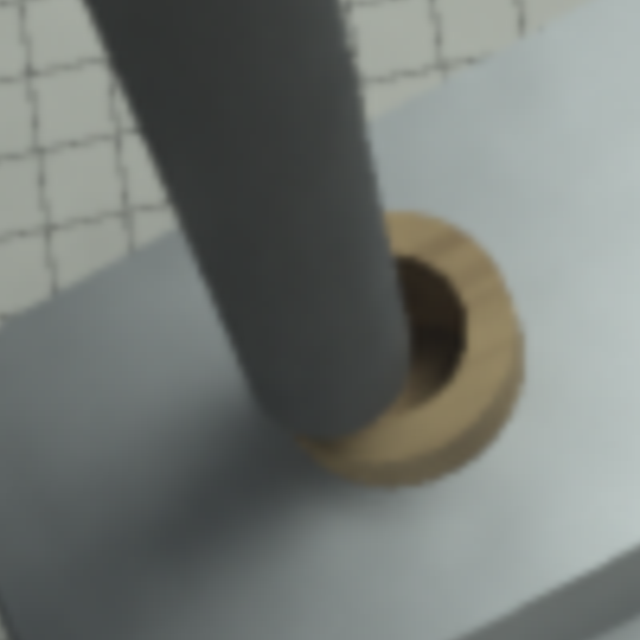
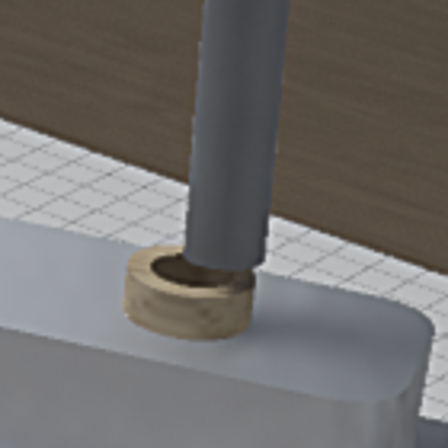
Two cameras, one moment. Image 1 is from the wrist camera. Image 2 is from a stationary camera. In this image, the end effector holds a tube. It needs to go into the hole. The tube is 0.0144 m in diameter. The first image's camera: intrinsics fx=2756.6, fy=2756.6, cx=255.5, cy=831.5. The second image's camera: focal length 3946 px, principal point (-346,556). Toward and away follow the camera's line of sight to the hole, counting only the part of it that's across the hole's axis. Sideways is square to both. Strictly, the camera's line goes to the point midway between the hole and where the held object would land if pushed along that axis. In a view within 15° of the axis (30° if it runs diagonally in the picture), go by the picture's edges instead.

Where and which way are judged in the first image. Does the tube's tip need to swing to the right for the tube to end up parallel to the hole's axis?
Yes

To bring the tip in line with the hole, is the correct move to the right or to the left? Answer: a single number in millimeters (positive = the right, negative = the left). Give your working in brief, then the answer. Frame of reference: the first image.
Tip at (326,356), hole at (384,335)
Gap along the axis ≈ 3.6 mm
Pushed straight in, it lands at (334,369)
Its miss has a component of 59.8 px to the left
Scale that way ≈ 11.61 px/mm
Offset = 59.8 / 11.61 = 5.2 mm
Final answer: +5.2

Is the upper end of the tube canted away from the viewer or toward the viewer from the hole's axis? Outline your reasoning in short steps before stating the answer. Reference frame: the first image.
Tip at (326,356)
50 mm back along its center line: (261,148)
If it were straight, that would be at (190,127)
The difference has a component of 53.0 px toward the viewer
At about 13.6 px/mm, that's 53.0 / 13.6 = 3.9 mm
Its upper end leans asin(3.9 / 50) = 4° that way, so its tip points away from the viewer
Final answer: Toward

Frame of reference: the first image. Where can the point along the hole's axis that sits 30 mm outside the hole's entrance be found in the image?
(318,209)

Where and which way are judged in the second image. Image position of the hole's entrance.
(192,270)

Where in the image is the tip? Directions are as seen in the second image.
(224,256)

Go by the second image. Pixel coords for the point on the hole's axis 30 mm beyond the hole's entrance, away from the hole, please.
(215,111)

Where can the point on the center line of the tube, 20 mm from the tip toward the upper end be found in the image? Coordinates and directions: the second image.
(234,146)

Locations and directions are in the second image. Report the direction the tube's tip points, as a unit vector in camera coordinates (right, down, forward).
[-0.03, 0.92, 0.39]

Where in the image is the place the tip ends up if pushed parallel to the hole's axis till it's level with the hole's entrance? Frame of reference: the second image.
(221,275)

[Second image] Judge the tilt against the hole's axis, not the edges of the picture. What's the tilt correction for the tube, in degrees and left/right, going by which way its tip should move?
3° left

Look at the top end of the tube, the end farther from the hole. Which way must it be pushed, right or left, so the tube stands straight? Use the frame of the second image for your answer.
Right
